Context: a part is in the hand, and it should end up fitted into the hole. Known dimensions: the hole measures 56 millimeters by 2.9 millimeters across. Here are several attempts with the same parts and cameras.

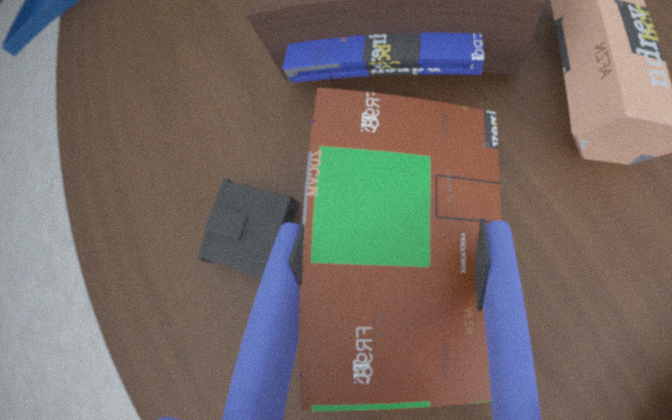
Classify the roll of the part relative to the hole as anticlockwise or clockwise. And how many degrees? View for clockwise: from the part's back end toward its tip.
Clockwise, 17°
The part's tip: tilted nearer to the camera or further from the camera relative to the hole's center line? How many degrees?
0°
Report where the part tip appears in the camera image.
(410, 97)
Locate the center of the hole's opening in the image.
(381, 67)

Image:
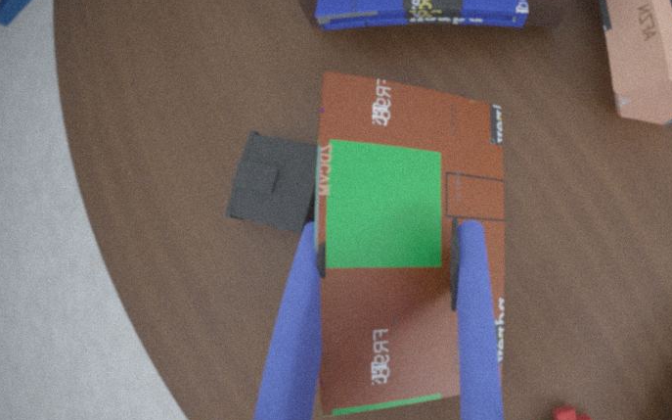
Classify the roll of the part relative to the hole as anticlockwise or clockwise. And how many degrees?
Clockwise, 28°
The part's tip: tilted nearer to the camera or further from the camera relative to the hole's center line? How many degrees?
0°
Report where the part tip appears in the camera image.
(420, 87)
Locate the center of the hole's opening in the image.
(421, 16)

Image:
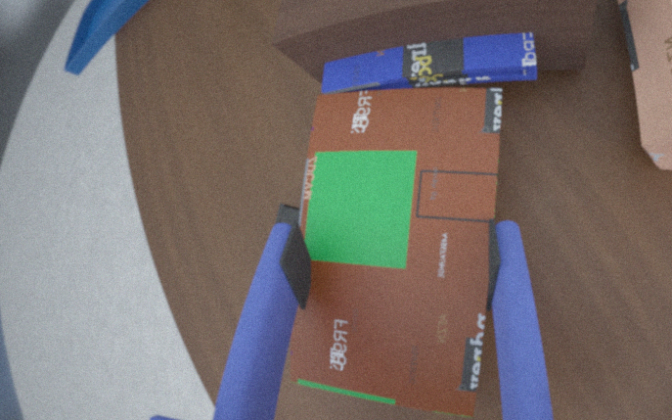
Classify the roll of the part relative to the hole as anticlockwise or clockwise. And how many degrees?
Clockwise, 3°
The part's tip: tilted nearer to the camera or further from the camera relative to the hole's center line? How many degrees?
Nearer, 2°
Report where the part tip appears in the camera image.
(403, 89)
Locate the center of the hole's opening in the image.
(424, 81)

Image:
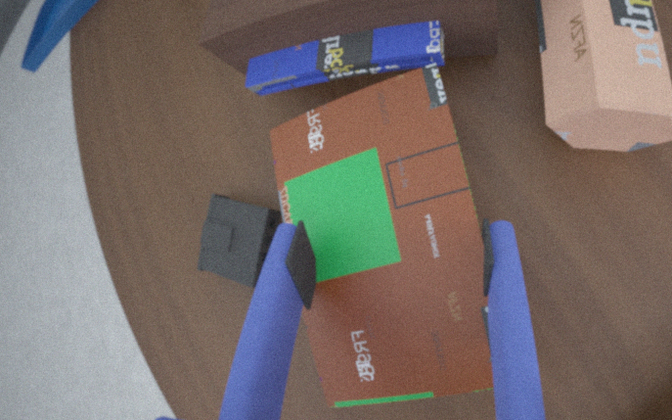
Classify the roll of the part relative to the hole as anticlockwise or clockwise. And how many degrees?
Anticlockwise, 5°
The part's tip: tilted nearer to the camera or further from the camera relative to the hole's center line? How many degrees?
Further, 4°
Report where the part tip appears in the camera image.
(345, 96)
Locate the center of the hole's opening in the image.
(337, 72)

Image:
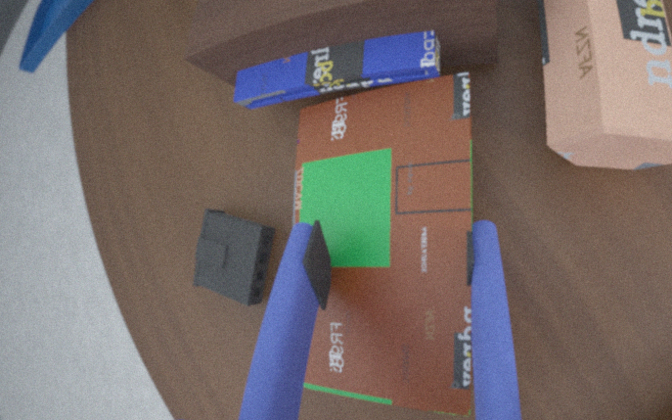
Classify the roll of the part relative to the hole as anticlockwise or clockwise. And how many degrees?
Anticlockwise, 10°
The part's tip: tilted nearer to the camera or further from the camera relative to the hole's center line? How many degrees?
Further, 2°
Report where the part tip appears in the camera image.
(375, 89)
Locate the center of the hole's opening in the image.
(327, 86)

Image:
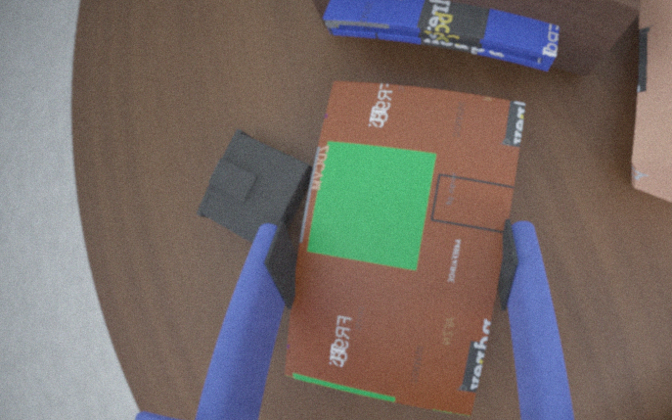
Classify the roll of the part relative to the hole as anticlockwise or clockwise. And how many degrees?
Anticlockwise, 4°
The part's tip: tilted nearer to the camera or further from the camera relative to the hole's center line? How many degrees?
Nearer, 2°
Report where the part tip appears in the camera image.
(426, 88)
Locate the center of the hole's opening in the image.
(436, 38)

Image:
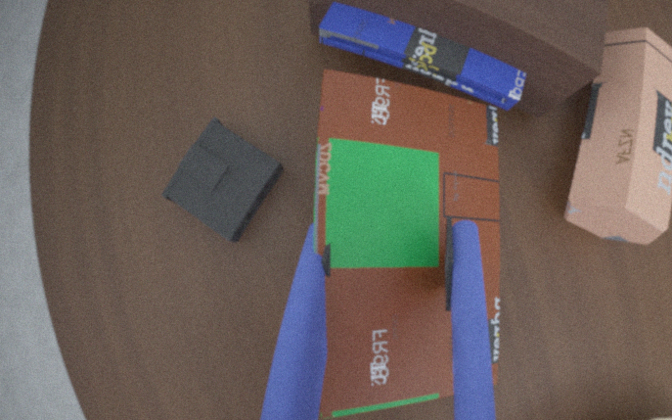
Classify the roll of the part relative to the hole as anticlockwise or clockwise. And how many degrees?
Clockwise, 17°
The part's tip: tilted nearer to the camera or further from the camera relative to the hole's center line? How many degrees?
Nearer, 2°
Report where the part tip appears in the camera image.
(419, 87)
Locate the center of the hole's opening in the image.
(418, 66)

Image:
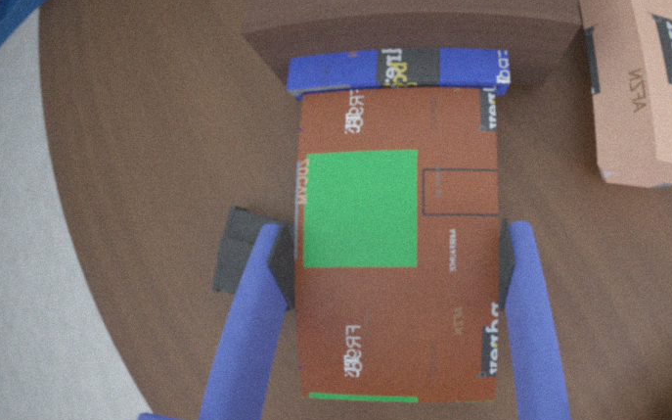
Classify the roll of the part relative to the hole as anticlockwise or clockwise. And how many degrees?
0°
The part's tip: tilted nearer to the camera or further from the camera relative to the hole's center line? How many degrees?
0°
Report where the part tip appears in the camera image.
(396, 88)
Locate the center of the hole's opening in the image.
(396, 87)
